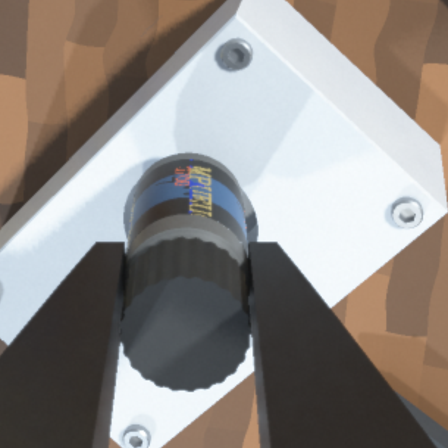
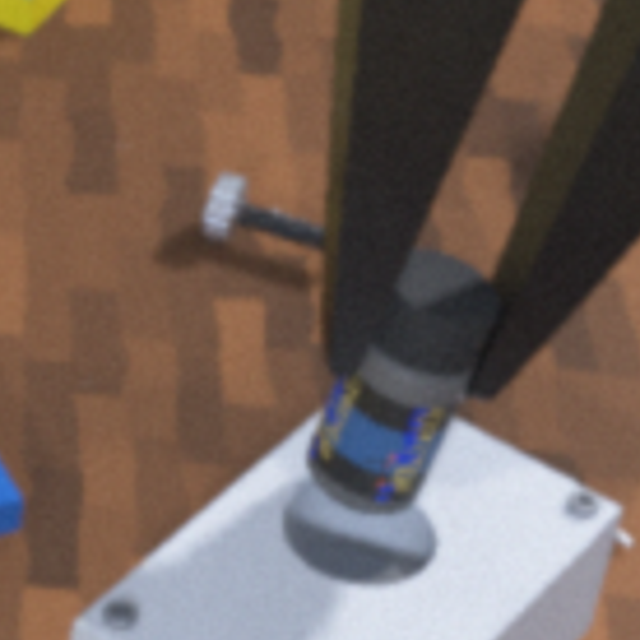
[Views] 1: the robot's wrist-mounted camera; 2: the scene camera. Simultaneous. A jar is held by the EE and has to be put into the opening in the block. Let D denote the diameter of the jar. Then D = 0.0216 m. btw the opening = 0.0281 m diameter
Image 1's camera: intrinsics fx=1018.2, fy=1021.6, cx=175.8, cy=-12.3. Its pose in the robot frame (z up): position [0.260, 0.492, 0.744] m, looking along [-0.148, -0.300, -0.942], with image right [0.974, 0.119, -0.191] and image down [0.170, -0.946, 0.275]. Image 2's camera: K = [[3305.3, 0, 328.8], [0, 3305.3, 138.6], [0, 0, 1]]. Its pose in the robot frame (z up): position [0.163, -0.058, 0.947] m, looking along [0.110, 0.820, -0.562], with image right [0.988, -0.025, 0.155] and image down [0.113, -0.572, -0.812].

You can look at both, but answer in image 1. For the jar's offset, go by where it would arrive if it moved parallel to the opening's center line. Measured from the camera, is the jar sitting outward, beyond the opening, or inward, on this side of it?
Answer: Inward
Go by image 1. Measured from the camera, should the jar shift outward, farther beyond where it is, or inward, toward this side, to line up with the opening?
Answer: Outward
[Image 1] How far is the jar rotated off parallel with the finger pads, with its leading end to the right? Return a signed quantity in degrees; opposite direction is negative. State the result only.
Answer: 0
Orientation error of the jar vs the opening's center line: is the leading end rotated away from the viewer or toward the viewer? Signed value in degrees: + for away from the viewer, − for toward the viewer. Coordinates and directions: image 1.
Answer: 4
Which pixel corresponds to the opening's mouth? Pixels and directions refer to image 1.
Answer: (190, 225)
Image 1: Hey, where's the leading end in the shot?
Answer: (188, 198)
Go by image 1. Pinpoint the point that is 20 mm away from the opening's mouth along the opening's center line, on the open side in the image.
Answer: (170, 278)
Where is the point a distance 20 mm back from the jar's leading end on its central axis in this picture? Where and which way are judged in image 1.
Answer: (187, 251)
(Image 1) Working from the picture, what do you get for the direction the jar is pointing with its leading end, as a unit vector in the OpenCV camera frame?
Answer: [0.02, -0.27, 0.96]
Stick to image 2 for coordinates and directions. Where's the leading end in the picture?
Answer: (358, 481)
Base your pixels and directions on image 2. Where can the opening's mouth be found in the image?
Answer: (359, 531)
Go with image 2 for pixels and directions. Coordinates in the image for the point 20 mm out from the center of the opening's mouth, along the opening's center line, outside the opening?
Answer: (378, 446)
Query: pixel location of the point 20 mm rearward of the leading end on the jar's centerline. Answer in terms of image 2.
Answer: (395, 396)
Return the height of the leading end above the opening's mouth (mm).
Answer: 4
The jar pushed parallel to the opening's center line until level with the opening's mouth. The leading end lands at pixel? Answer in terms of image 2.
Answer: (354, 500)
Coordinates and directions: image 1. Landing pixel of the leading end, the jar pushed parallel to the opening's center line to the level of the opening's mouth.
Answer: (192, 188)
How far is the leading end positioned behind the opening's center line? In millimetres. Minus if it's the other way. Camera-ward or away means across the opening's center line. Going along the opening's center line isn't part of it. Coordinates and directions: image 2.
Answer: 8
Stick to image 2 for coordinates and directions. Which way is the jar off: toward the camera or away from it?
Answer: Away from the camera, 8 mm.
